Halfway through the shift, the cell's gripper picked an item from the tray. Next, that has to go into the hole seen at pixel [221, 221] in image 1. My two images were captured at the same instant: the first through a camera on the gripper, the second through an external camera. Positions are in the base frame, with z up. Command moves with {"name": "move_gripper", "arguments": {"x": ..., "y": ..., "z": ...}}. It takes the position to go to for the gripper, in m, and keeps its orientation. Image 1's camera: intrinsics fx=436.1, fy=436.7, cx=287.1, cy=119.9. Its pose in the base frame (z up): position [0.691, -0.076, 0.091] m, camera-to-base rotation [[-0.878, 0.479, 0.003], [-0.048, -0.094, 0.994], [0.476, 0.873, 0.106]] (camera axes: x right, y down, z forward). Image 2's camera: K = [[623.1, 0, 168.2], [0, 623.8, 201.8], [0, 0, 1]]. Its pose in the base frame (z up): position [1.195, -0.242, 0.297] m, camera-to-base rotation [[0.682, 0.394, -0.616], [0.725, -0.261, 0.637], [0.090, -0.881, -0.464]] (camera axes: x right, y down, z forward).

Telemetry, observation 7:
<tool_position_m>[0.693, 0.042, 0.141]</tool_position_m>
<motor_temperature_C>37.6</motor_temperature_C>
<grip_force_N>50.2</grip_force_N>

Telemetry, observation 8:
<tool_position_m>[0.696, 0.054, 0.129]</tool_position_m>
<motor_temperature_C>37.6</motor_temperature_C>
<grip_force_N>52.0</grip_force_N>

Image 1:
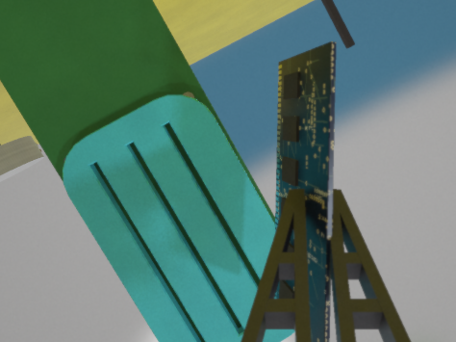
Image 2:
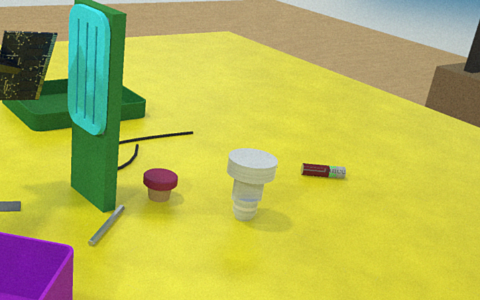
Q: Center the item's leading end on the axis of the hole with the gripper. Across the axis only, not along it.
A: {"name": "move_gripper", "arguments": {"x": 0.723, "y": 0.051, "z": 0.135}}
